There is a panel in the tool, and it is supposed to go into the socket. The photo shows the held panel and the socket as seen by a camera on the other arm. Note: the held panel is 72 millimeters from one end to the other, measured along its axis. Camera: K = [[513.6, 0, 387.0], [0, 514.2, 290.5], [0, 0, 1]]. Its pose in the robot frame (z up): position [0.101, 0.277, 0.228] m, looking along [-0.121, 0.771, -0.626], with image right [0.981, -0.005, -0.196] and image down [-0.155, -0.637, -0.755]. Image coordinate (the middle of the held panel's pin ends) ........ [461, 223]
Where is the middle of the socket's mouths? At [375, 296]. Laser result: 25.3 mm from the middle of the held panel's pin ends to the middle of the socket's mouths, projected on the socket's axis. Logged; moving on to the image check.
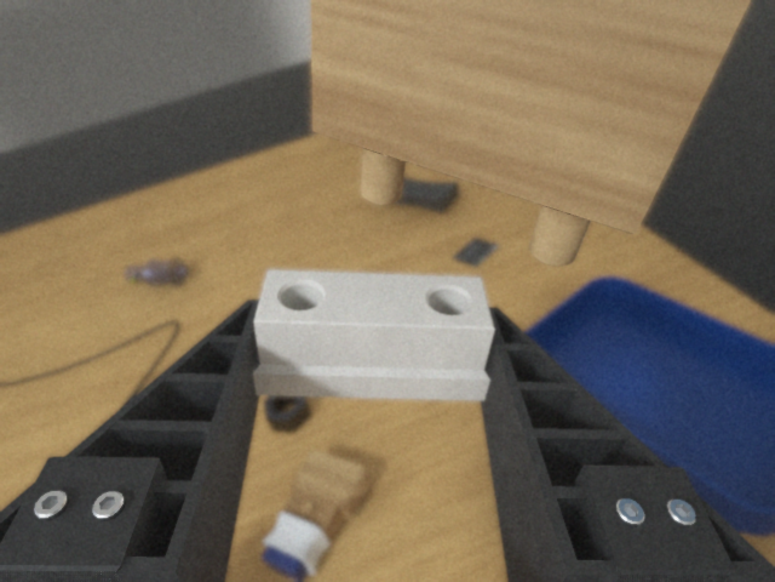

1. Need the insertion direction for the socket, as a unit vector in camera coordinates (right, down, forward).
[-0.06, 0.76, 0.64]
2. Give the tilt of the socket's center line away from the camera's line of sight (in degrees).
49
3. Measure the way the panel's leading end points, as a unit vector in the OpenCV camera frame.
[-0.09, 0.75, 0.66]
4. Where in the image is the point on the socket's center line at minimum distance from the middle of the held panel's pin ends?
[381, 196]
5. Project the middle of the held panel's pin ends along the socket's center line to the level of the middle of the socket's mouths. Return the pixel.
[443, 325]
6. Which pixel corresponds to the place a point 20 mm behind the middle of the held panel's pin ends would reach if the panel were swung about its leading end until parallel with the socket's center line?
[480, 114]
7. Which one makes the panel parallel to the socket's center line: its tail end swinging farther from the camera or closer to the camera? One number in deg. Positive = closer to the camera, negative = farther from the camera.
-1
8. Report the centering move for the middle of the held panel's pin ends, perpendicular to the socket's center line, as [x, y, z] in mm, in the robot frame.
[-14.0, 8.2, 3.7]
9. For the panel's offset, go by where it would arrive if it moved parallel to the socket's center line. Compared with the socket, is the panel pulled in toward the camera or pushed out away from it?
Pulled in
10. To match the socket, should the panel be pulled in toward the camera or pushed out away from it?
Pushed out
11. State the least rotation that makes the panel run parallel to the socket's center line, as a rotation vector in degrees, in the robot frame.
[-1, -2, 0]
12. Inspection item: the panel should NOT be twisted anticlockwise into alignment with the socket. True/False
False
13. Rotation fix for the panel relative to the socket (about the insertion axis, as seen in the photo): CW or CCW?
CCW
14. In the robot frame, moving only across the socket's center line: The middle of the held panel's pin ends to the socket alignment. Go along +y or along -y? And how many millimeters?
8.2 mm +y
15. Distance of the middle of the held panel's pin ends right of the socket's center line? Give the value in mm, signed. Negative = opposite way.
15.3
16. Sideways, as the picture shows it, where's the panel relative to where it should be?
Too far right
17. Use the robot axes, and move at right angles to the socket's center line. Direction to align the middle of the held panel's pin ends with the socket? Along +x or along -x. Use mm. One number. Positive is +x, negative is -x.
-14.0
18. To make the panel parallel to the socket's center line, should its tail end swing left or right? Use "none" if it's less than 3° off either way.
none
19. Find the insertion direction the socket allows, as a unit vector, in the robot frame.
[-0.25, 0.01, -0.97]
